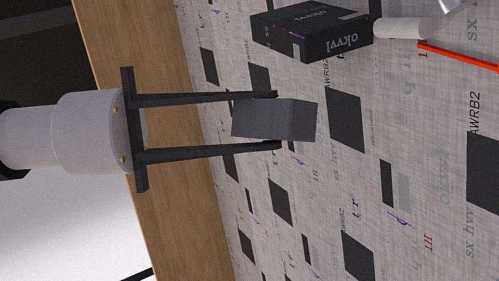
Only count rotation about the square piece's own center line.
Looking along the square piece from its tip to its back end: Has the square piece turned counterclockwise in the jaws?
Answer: No

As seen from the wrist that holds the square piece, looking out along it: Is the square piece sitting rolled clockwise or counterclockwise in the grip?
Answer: Counterclockwise

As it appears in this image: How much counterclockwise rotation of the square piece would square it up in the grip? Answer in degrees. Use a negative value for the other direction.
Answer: +14

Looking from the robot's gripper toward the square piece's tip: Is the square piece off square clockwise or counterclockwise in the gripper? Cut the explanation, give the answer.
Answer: Counterclockwise
